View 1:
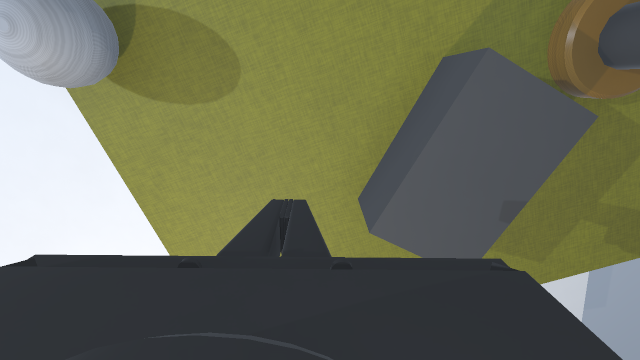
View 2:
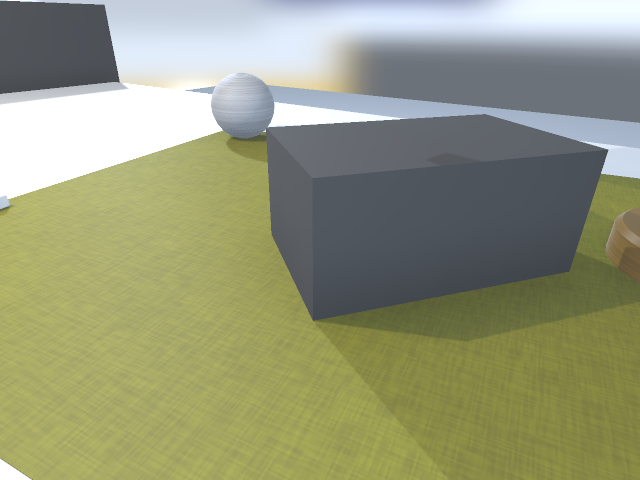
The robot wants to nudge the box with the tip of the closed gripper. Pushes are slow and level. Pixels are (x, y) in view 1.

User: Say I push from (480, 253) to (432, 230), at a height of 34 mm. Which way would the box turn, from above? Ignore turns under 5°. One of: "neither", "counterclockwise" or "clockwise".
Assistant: clockwise
